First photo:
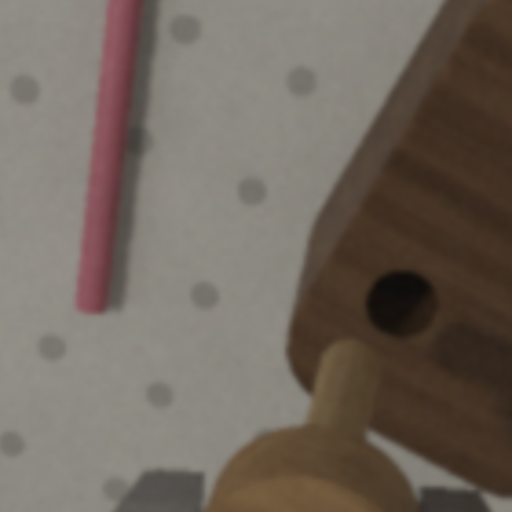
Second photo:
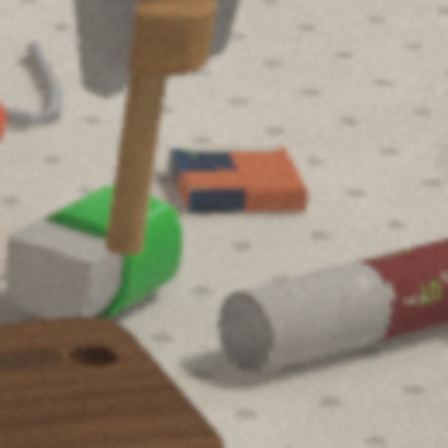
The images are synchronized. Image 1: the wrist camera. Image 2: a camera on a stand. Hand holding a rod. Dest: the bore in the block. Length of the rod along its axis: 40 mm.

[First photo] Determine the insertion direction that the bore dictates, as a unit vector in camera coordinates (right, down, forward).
[0.09, -0.34, 0.94]

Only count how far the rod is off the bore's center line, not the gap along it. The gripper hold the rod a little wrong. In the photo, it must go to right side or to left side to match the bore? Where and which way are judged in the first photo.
Right side

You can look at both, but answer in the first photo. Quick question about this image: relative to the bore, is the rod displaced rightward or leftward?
It's displaced leftward.

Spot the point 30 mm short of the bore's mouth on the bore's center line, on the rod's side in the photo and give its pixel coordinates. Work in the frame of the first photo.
[395, 427]

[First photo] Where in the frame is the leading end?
[350, 367]

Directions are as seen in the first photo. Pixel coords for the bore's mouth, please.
[402, 305]

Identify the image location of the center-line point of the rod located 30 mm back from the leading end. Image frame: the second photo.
[150, 61]

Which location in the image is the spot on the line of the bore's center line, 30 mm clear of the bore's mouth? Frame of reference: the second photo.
[113, 174]

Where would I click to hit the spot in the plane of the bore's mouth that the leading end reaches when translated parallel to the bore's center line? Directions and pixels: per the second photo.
[112, 346]

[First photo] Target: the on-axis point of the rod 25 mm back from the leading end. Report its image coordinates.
[322, 487]

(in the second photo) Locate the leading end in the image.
[123, 248]

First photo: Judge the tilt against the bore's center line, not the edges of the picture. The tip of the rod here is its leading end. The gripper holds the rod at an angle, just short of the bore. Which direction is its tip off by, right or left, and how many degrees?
Right, 2 degrees

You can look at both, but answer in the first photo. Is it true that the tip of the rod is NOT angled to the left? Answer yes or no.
yes

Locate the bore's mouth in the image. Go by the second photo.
[93, 355]

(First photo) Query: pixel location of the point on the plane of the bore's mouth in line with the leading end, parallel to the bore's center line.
[358, 305]

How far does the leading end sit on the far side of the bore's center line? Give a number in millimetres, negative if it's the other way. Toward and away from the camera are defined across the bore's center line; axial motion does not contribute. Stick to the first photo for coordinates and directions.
+0.5
